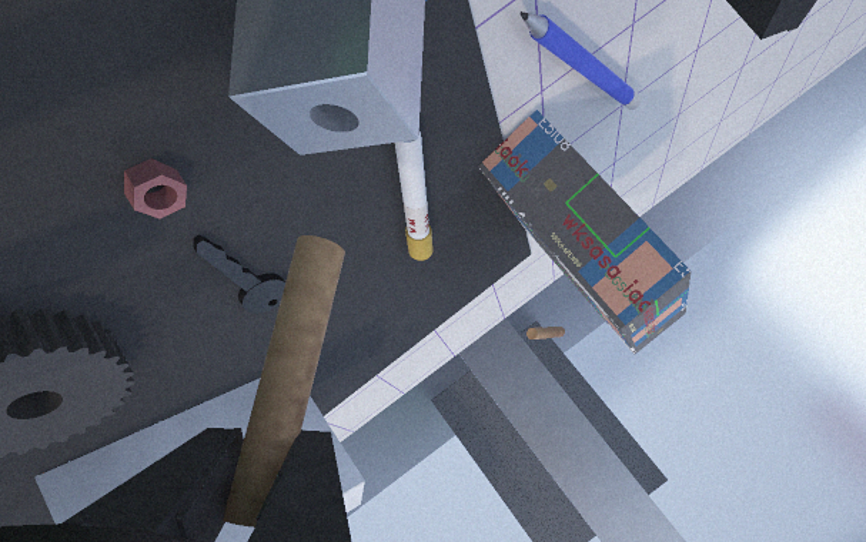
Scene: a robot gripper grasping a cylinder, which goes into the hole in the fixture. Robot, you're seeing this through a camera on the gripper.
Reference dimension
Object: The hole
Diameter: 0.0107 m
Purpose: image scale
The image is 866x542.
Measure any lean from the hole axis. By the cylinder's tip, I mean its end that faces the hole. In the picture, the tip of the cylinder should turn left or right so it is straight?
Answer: left
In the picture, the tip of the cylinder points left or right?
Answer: right
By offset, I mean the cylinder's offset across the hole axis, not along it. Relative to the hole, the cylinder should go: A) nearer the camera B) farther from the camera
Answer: A
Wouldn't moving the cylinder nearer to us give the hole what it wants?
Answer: Yes
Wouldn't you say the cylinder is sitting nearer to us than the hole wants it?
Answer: No
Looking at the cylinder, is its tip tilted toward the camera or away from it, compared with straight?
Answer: away
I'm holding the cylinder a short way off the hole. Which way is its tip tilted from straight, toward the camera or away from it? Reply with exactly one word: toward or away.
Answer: away
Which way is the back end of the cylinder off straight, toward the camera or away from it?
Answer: Toward the camera, by 2°.
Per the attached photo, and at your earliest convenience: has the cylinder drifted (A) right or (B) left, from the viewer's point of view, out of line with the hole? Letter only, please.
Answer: B
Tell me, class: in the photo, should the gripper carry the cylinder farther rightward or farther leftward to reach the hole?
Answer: It should carry it farther rightward.
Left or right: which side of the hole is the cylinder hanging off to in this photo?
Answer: left
